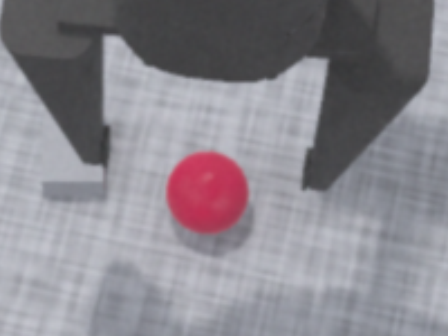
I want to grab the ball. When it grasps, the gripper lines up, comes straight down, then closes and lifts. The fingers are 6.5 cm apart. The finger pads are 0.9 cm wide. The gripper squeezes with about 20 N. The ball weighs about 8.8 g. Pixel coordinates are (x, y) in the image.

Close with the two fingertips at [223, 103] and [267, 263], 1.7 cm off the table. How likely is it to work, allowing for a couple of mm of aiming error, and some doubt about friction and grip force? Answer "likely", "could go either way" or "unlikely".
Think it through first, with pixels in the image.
Way in: clear.
The fingers overlap it by 1.0 cm from their tips.
They only catch its edge, so the first finger pushes it aside.
Answer: unlikely
